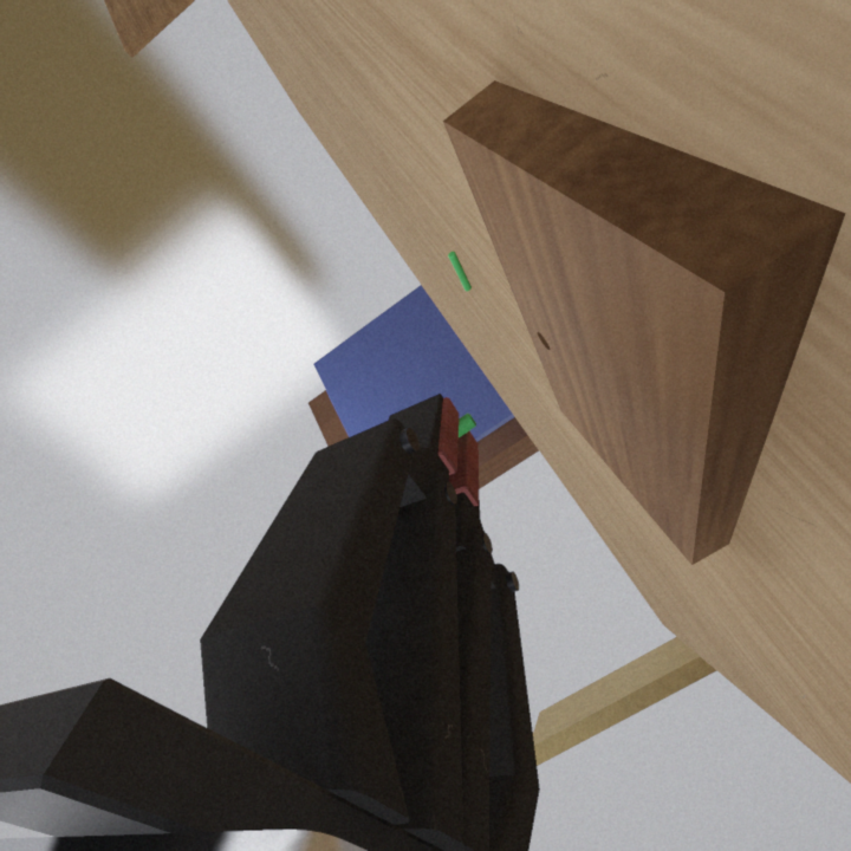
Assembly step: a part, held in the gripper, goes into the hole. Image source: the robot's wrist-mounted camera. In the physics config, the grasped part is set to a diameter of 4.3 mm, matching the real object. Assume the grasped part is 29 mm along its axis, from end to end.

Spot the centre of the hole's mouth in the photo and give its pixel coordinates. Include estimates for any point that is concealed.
(543, 341)
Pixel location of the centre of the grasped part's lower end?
(473, 418)
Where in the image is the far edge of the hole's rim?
(541, 342)
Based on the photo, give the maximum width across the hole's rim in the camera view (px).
22
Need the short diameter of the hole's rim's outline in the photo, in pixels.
4
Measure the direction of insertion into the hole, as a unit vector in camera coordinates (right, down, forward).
[0.82, -0.56, -0.13]
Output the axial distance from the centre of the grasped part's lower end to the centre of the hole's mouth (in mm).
27
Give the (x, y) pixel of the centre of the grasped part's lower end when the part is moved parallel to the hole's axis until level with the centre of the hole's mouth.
(558, 361)
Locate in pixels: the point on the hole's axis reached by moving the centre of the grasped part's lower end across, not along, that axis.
(459, 398)
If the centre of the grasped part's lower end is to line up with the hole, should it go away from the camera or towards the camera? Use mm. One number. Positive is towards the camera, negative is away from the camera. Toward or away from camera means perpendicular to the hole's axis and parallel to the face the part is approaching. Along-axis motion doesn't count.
-1
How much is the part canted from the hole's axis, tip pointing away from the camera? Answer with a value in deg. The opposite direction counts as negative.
0
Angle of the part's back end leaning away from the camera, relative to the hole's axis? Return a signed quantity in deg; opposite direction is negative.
0
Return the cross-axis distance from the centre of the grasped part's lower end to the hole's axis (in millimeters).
7
